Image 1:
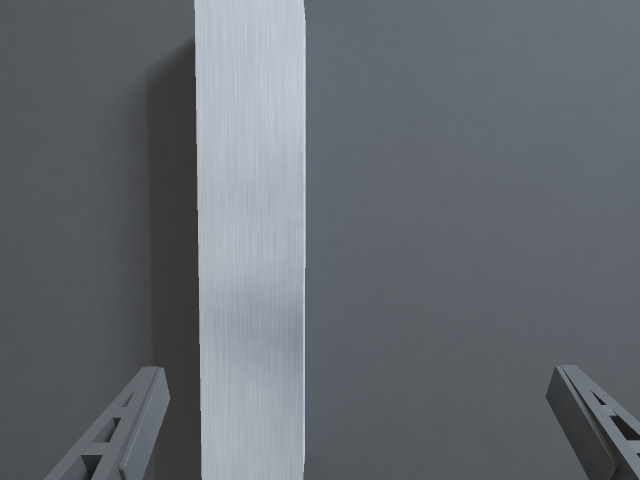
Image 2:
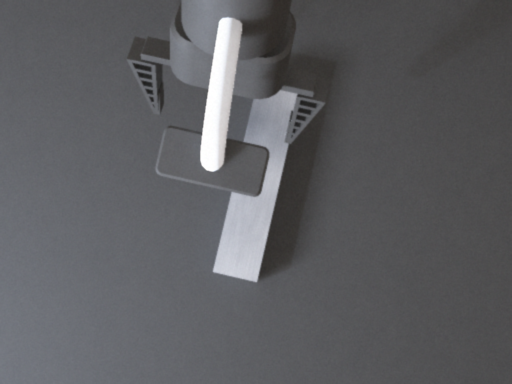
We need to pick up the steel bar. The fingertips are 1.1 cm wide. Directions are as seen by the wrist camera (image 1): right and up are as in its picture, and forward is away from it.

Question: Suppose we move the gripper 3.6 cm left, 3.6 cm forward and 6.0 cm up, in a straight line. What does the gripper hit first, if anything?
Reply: Nothing

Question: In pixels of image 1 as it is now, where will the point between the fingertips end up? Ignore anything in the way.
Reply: (243, 172)
